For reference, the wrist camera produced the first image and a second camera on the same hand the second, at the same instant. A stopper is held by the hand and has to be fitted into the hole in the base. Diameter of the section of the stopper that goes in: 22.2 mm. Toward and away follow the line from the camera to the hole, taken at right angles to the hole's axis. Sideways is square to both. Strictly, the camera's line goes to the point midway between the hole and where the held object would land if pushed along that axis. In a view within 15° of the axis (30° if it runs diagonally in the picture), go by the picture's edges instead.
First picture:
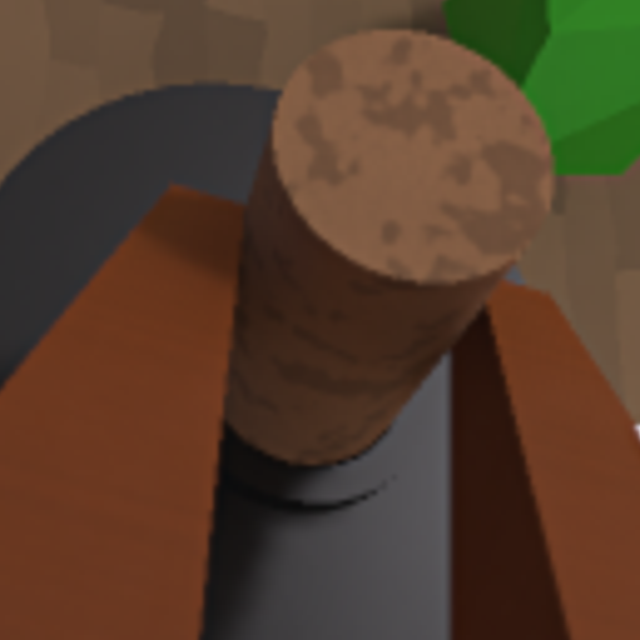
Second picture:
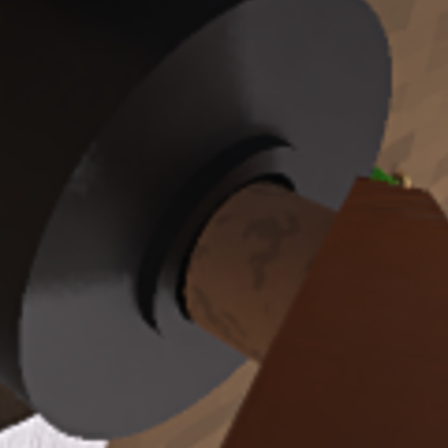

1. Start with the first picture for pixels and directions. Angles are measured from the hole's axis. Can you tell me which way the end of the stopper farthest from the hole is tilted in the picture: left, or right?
Left
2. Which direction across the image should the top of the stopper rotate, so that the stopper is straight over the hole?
Right
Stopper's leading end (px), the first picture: (304, 368)
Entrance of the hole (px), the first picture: (302, 362)
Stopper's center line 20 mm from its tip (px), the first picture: (351, 277)
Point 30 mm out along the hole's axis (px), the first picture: (424, 232)
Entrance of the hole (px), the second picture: (238, 248)
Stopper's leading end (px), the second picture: (240, 257)
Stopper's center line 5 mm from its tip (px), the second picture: (270, 273)
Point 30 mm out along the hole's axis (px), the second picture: (417, 379)
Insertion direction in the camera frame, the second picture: [-0.77, -0.55, 0.31]
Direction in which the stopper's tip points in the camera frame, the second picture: [-0.82, -0.43, 0.39]
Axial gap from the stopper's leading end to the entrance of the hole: 1.7 mm
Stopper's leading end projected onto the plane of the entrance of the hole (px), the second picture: (230, 250)
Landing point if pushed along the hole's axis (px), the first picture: (298, 374)
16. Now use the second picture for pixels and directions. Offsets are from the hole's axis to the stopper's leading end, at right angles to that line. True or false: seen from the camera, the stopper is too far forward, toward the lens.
True
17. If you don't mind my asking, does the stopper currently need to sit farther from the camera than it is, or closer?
farther
